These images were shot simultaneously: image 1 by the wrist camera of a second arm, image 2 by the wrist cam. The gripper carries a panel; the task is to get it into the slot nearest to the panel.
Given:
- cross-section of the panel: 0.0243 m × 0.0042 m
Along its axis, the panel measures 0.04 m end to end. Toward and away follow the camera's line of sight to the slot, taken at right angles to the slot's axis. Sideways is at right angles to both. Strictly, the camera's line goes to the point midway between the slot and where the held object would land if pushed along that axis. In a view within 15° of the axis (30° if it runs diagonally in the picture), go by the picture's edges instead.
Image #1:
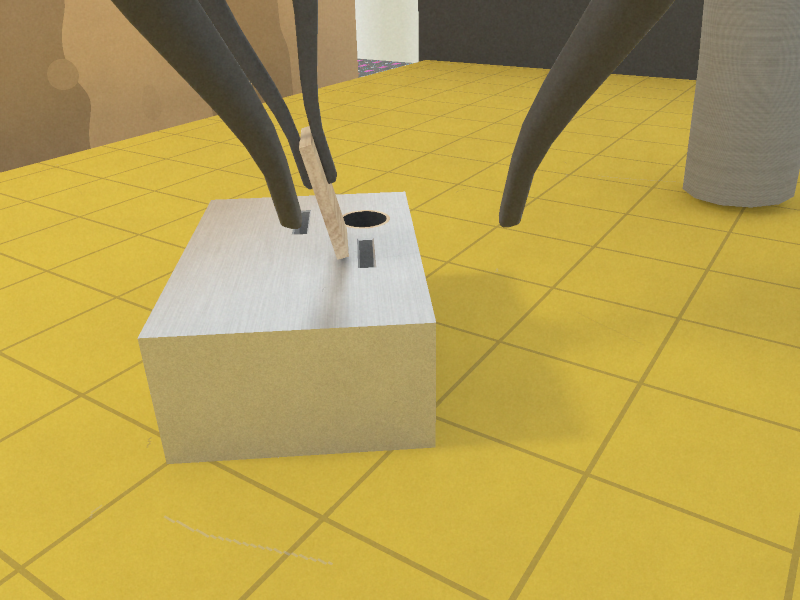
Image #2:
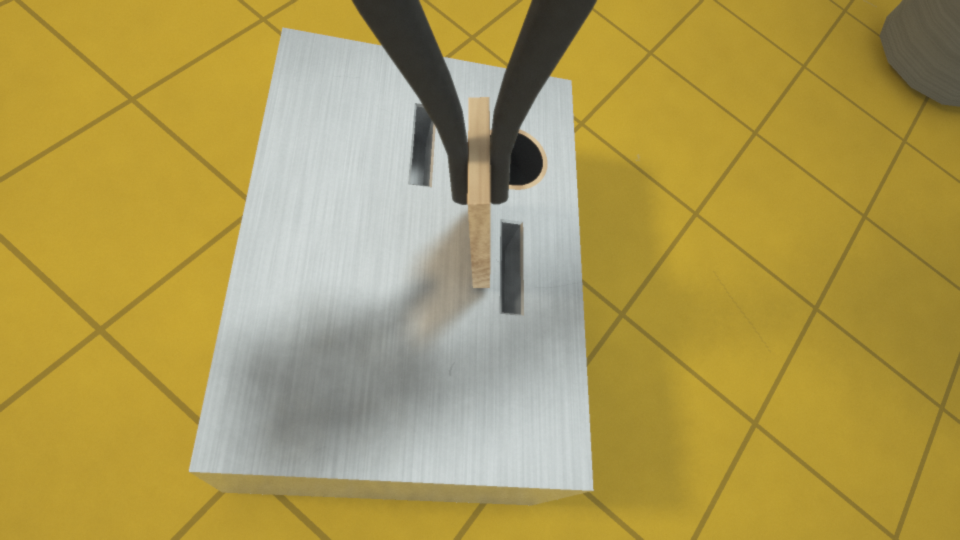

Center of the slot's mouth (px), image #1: (366, 252)
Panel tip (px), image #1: (342, 244)
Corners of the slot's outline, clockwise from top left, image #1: (358, 238), (372, 238), (374, 266), (359, 267)
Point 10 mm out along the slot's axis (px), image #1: (364, 225)
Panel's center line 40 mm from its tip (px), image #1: (306, 137)
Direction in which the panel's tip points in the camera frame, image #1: [0.25, 0.84, 0.48]
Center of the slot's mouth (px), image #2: (511, 265)
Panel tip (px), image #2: (481, 243)
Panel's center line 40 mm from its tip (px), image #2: (479, 149)
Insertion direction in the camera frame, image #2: [-0.22, 0.41, 0.88]
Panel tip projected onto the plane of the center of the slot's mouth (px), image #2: (480, 245)
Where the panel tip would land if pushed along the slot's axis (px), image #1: (342, 248)
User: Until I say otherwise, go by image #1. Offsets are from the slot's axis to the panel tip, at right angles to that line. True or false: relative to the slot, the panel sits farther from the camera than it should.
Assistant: True
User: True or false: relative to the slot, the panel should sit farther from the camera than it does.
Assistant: False
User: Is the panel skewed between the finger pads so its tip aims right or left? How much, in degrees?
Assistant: 0°
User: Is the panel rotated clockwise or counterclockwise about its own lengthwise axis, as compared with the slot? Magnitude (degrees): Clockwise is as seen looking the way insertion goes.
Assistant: Counterclockwise, 1°
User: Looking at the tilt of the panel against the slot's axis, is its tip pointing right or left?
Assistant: Right
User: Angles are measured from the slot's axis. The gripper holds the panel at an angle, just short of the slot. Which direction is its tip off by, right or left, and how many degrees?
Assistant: Right, 14 degrees
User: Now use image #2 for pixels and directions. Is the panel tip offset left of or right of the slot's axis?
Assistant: Left
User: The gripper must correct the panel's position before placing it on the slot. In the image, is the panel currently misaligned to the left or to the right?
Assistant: To the left
